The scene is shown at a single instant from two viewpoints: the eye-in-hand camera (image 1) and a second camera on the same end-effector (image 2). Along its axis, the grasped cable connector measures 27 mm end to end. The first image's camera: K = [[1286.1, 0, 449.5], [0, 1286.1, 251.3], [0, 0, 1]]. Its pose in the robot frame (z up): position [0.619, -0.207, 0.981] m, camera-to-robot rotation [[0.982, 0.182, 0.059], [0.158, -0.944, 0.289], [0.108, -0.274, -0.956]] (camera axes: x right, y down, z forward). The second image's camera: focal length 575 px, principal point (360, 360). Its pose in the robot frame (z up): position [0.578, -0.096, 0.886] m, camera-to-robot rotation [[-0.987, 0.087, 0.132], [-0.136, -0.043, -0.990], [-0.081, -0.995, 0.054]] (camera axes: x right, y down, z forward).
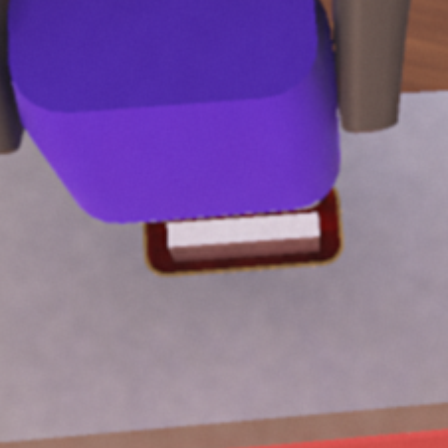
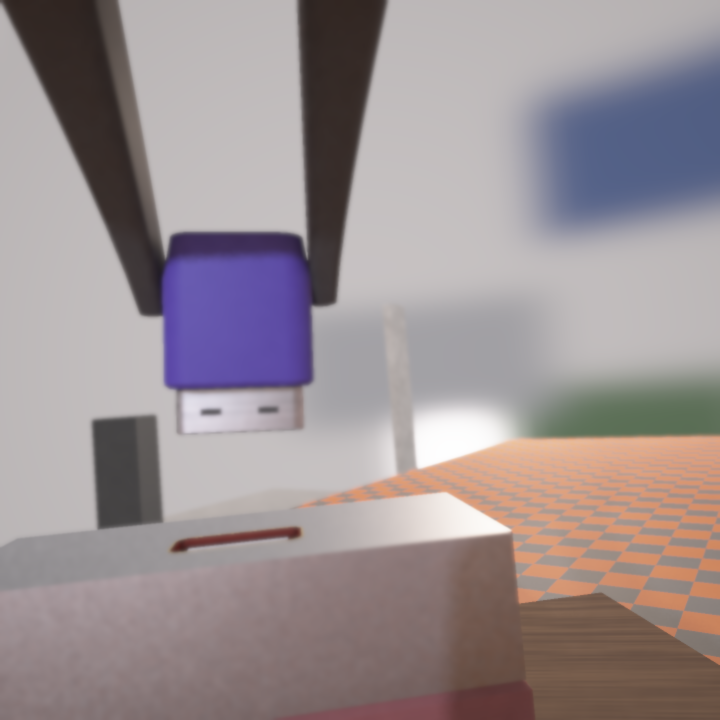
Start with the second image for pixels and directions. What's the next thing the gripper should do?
Swing the grasped cable connector's rear end 3 degrees to the left, pivoting on its tip. Move the grasped cable connector 1.6 mm to the left. Then guide it straight in.
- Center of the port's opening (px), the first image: (243, 227)
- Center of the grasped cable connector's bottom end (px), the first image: (214, 173)
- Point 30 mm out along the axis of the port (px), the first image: (224, 101)
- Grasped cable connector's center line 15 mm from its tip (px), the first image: (189, 102)
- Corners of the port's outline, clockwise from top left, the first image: (144, 193), (335, 180), (342, 260), (148, 275)
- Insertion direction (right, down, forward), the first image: [-0.11, 0.27, 0.96]
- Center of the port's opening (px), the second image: (238, 539)
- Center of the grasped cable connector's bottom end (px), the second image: (242, 430)
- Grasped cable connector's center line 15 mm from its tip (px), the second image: (240, 325)
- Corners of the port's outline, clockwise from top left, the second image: (178, 539), (300, 525), (302, 538), (167, 554)
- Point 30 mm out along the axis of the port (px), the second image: (223, 325)
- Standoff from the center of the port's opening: 14.9 mm
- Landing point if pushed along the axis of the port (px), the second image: (249, 537)
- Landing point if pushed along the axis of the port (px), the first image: (225, 227)
